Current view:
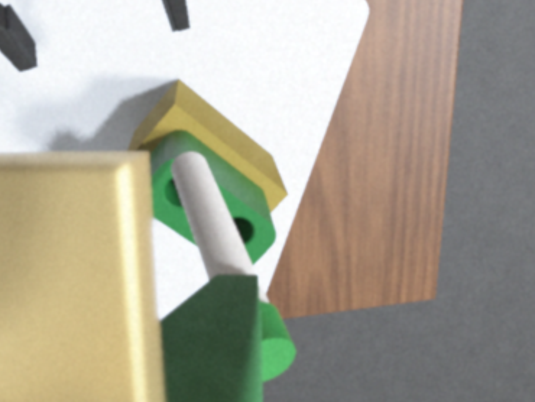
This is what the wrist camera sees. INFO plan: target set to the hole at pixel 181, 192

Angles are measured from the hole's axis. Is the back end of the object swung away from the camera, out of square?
Yes

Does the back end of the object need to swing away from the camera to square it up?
No

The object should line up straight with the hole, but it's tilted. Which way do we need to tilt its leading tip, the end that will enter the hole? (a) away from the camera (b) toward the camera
a

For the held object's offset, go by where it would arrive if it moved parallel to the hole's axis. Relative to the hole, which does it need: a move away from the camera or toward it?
away

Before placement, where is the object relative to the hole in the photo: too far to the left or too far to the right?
It's too far to the right.

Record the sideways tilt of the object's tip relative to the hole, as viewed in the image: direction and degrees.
Left, 13°

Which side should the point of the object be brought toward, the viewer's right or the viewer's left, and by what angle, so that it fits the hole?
The viewer's right, 13°
